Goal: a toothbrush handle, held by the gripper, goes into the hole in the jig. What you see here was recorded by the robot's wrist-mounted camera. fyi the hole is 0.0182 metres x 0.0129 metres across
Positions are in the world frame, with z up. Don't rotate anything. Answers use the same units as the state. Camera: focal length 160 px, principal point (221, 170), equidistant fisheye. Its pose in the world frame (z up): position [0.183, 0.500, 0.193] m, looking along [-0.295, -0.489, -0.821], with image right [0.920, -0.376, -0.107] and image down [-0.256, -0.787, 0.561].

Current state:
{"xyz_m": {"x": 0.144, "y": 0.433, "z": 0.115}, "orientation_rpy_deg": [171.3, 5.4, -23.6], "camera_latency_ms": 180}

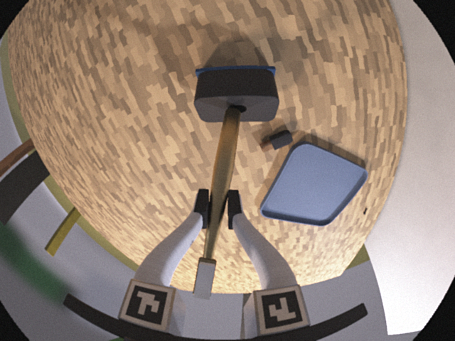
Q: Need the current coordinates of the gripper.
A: {"x": 0.144, "y": 0.433, "z": 0.115}
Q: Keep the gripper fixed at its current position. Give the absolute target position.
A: {"x": 0.144, "y": 0.433, "z": 0.115}
